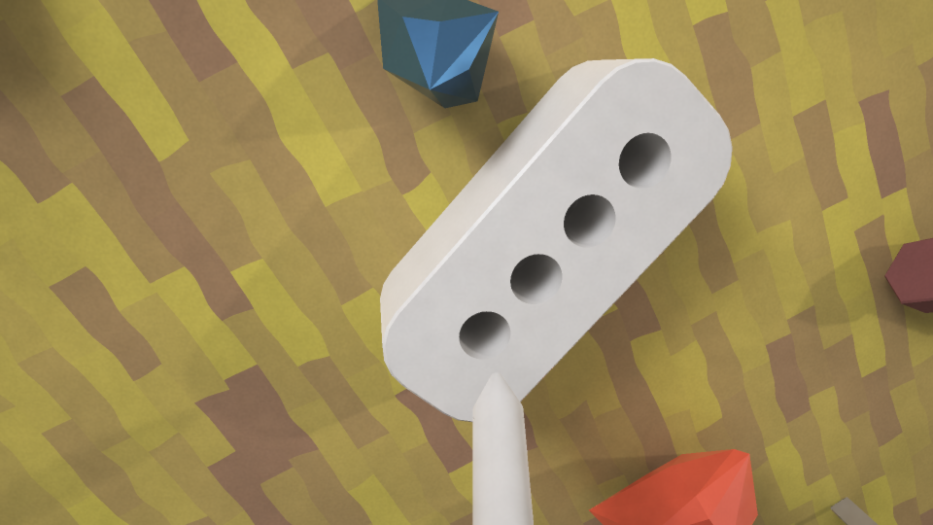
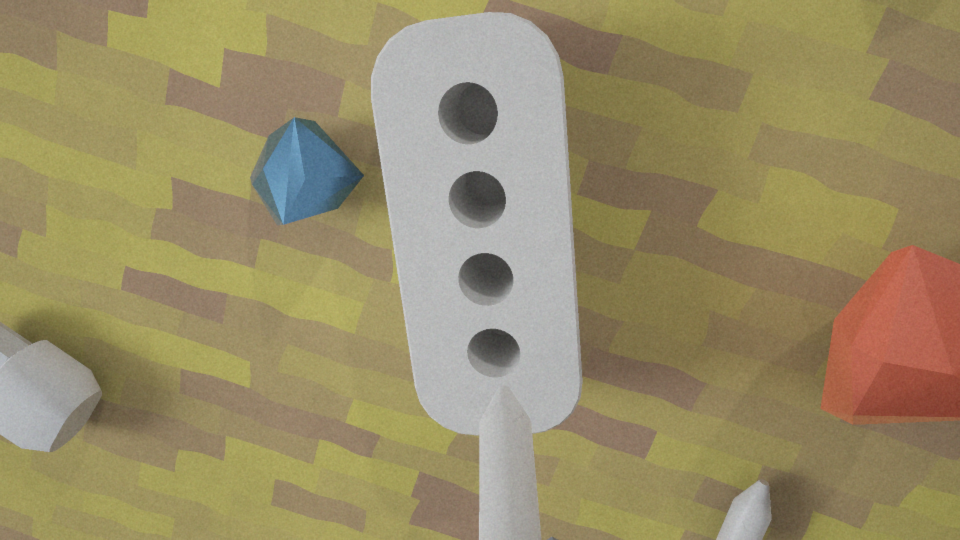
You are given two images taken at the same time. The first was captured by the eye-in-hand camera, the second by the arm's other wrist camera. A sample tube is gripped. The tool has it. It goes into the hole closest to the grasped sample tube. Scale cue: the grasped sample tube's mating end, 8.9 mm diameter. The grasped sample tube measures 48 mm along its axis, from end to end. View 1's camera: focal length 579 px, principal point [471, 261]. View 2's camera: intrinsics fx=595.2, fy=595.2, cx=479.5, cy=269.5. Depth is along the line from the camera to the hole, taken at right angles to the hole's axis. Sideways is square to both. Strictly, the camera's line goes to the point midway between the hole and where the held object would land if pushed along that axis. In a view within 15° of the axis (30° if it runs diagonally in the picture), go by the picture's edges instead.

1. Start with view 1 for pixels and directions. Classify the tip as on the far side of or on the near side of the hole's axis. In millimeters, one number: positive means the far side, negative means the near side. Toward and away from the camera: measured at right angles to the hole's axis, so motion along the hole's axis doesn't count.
3.5
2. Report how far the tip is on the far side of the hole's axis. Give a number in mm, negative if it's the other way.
3.5
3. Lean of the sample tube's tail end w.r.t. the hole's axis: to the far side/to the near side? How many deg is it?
13° to the far side
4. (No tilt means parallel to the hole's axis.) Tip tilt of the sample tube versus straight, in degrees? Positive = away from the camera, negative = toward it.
-13°
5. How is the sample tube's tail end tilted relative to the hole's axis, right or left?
Left
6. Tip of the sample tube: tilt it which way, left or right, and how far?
15° to the left
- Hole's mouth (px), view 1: [485, 335]
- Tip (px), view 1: [496, 377]
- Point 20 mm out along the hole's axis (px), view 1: [507, 386]
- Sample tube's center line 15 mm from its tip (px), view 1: [499, 444]
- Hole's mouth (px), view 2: [493, 353]
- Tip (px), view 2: [503, 389]
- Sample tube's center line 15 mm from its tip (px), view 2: [506, 459]
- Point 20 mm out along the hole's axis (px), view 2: [481, 405]
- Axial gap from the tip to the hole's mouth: 10.2 mm
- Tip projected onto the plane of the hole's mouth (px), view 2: [508, 364]
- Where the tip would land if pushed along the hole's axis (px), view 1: [486, 351]
